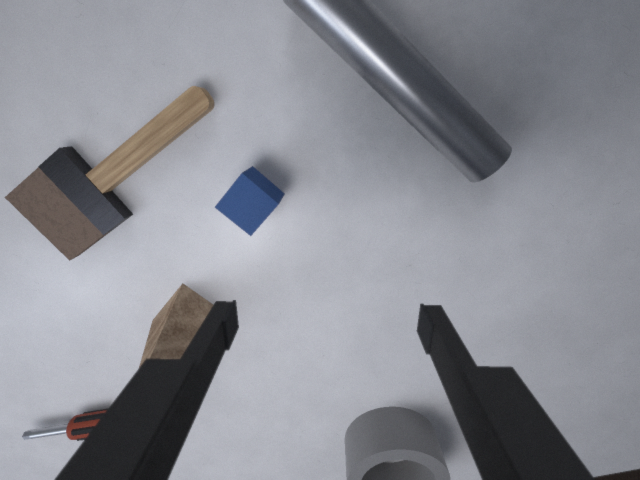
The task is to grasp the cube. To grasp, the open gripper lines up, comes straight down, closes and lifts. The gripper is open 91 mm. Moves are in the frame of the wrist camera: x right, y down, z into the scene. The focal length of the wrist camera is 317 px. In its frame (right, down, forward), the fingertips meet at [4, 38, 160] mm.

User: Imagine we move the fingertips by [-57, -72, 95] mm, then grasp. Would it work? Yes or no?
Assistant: Yes
